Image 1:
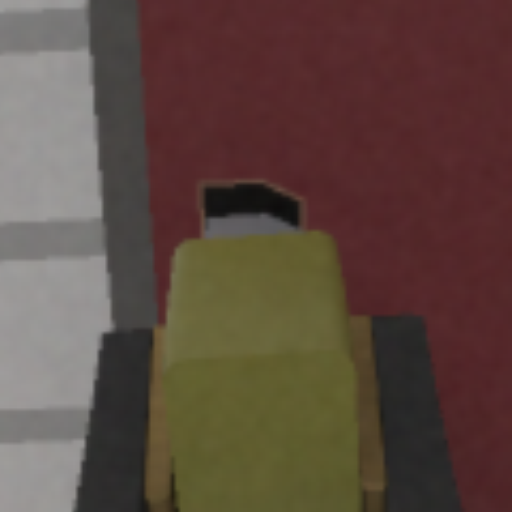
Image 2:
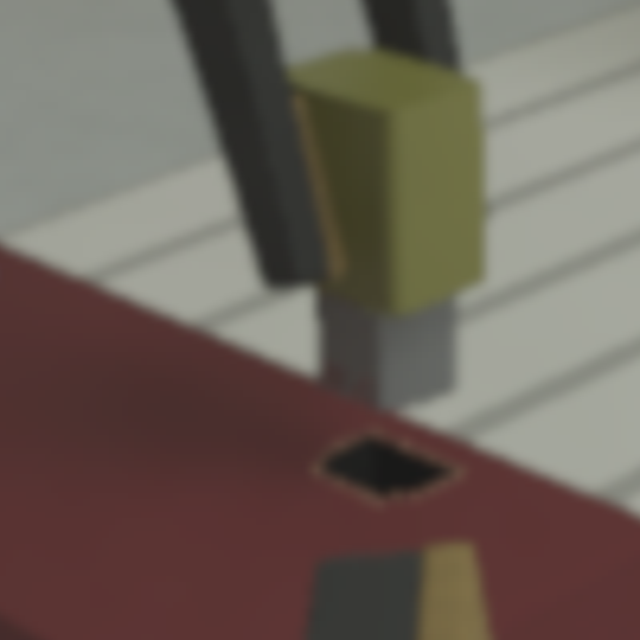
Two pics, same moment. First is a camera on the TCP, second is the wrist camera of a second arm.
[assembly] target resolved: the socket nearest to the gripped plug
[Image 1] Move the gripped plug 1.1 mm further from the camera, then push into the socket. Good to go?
No. Swing the gripped plug's back end 3.3 deg to the right, pivoting on its leading end. Roll it 2.0 deg clockwise, as seen from its back end. Then make that move, and push it straight in.

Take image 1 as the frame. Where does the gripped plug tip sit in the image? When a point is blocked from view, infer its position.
(260,279)

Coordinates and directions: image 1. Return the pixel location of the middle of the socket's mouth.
(253,248)

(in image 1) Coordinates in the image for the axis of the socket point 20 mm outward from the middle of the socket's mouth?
(266,322)

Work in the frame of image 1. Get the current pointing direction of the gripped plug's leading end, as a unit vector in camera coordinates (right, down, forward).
[-0.05, -0.40, 0.92]

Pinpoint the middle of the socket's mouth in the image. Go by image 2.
(382,468)

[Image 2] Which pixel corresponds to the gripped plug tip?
(380,386)

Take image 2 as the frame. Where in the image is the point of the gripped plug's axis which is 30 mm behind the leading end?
(374,150)

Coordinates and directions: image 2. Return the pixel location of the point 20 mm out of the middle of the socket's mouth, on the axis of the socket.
(369,320)

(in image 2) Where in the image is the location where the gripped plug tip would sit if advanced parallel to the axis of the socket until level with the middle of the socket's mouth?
(387,471)

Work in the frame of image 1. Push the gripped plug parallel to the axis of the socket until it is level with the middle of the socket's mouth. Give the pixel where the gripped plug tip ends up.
(253,239)
